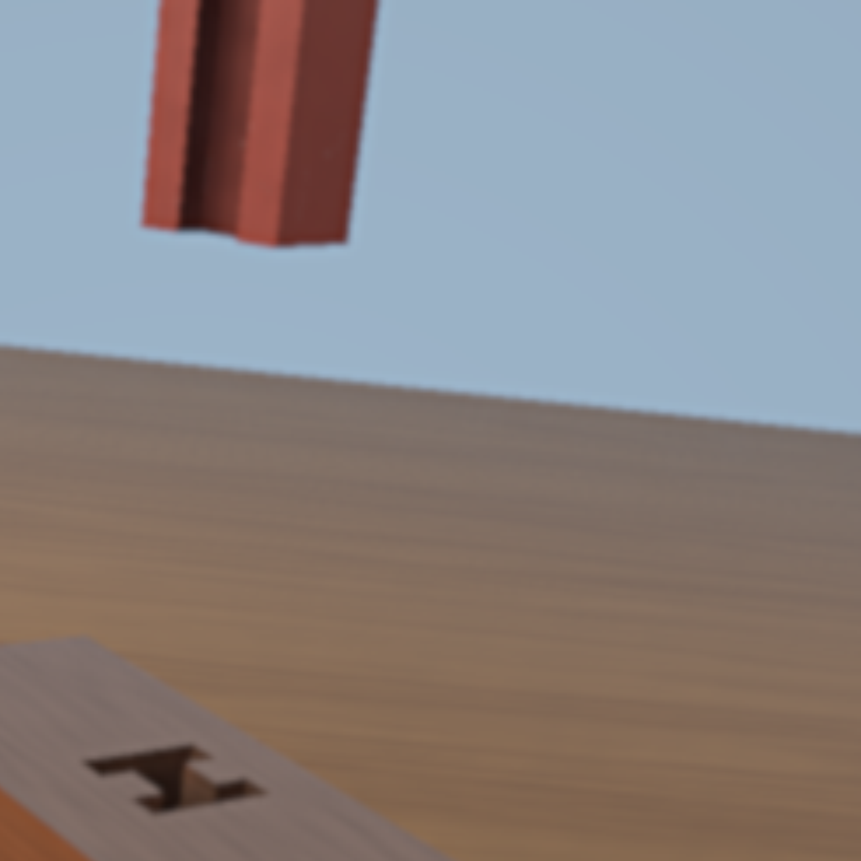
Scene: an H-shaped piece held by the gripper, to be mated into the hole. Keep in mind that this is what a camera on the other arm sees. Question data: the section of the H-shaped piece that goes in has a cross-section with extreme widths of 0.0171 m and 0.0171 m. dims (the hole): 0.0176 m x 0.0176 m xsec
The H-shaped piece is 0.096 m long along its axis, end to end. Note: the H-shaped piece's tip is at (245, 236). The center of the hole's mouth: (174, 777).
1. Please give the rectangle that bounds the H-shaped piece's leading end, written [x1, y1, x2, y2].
[144, 225, 345, 248]

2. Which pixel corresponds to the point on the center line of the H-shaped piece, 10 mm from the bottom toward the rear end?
(256, 139)

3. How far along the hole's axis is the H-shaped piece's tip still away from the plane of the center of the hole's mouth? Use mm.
65.6 mm

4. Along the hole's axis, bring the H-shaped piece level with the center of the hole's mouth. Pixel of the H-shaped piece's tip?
(186, 775)

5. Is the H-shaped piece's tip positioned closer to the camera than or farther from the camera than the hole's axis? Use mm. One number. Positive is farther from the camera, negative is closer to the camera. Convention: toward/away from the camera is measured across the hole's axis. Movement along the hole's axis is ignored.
1.1

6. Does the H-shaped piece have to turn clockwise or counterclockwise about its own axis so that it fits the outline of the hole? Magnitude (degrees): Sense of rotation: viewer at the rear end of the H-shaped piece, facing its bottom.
24 deg clockwise

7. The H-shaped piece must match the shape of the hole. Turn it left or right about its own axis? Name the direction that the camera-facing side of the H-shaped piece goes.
Left

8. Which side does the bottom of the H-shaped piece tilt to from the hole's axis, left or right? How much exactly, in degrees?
0 deg

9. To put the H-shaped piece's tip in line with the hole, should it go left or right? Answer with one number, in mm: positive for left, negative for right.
1.5

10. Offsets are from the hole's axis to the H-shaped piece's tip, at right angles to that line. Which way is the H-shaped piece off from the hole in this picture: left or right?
right

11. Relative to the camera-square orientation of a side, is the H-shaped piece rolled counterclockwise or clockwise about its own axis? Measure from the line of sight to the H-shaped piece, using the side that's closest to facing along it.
Clockwise

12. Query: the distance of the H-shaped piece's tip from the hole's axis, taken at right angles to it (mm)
1.9
